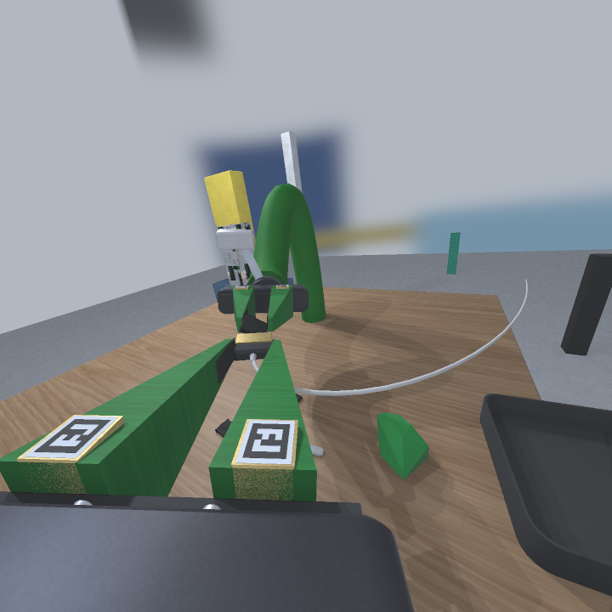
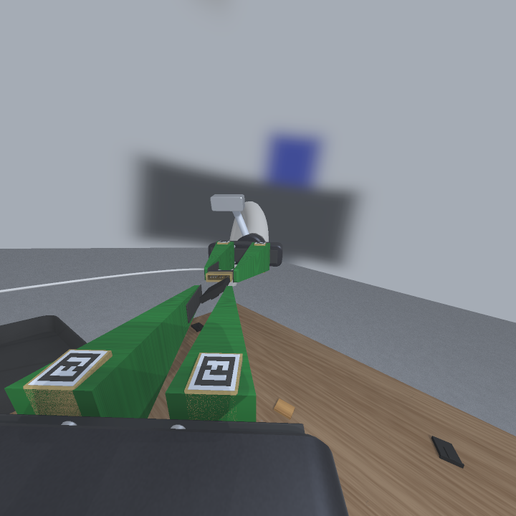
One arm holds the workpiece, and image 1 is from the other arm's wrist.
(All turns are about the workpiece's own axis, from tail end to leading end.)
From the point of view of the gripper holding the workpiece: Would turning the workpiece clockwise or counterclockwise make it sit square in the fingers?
clockwise
